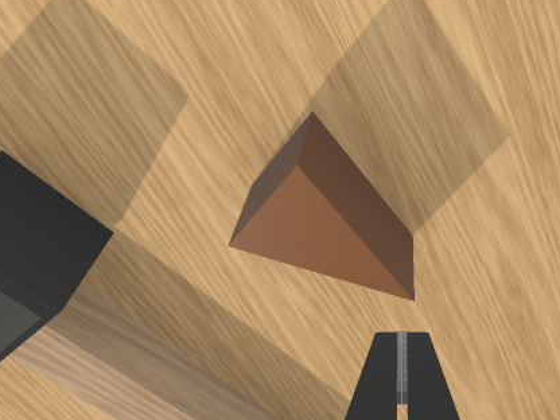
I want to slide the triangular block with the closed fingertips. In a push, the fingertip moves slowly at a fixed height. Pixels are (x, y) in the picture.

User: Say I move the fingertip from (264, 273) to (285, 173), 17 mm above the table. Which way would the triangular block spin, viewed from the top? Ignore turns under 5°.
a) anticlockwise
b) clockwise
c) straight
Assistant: b
